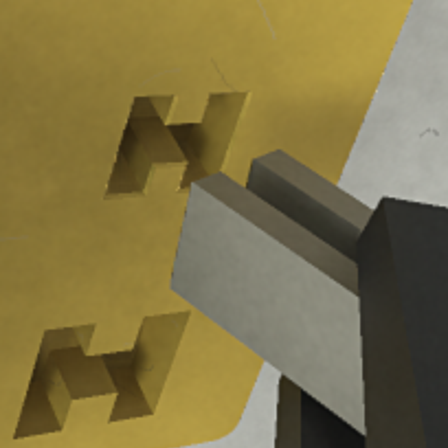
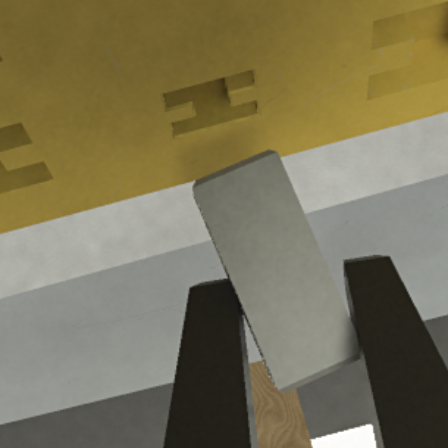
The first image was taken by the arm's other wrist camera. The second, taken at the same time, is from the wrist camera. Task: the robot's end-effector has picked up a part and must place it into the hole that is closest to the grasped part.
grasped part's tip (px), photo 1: [219, 213]
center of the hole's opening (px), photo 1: [177, 145]
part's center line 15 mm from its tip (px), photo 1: [350, 305]
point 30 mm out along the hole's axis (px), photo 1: [328, 397]
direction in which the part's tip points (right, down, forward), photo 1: [-0.74, -0.45, 0.50]
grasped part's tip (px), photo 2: [231, 169]
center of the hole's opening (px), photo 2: [212, 105]
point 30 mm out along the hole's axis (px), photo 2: [278, 333]
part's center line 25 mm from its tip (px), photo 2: [315, 364]
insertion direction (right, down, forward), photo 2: [-0.27, -0.86, 0.44]
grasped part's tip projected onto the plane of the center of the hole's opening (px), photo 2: [212, 106]
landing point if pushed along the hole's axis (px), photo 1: [178, 145]
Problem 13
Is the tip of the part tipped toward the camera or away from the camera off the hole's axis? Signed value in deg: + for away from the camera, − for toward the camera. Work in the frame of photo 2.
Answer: -20
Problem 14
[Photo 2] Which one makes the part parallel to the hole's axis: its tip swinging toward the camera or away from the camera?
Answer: away
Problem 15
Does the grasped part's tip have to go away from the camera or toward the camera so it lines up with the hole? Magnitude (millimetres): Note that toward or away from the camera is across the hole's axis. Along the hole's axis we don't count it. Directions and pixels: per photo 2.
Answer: toward, 0.1 mm
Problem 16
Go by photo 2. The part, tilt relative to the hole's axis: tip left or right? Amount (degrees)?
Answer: left, 7°
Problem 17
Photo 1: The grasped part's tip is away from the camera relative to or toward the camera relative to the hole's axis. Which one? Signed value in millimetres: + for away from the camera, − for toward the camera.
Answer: 0.1
